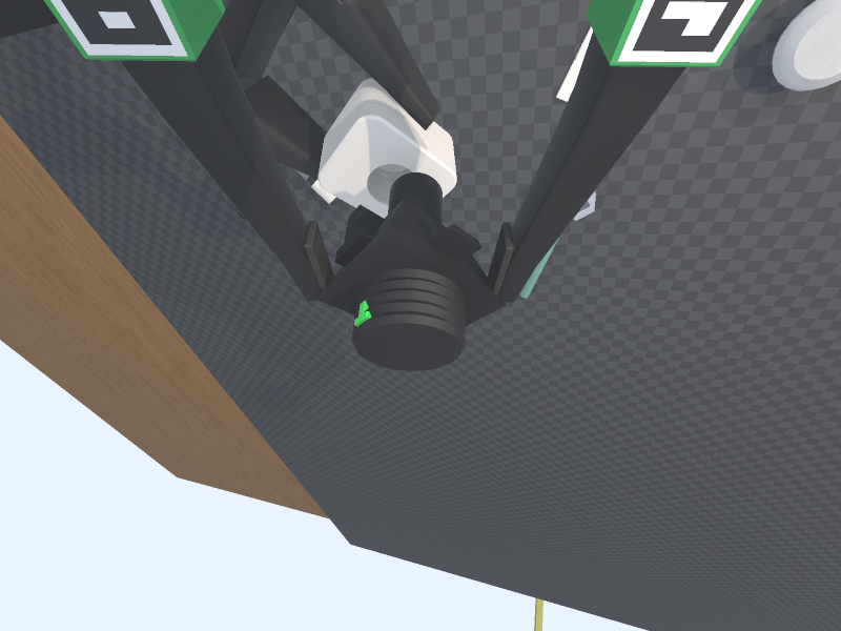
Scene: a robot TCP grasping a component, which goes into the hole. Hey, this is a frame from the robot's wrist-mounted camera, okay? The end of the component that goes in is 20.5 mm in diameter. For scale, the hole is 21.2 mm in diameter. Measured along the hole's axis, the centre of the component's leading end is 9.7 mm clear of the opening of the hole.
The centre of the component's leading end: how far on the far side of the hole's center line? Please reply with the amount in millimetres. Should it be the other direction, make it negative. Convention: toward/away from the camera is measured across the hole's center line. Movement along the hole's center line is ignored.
-5

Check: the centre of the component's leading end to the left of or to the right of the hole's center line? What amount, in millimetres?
10 mm right

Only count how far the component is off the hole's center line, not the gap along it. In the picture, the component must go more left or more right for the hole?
More left
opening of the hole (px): [392, 185]
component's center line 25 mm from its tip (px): [414, 241]
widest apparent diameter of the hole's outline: 51 px
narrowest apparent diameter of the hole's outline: 41 px
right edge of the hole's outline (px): [418, 186]
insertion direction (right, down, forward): [-0.03, -0.86, 0.50]
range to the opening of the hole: 16.3 cm
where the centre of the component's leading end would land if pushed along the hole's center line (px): [415, 176]
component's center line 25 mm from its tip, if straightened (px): [417, 242]
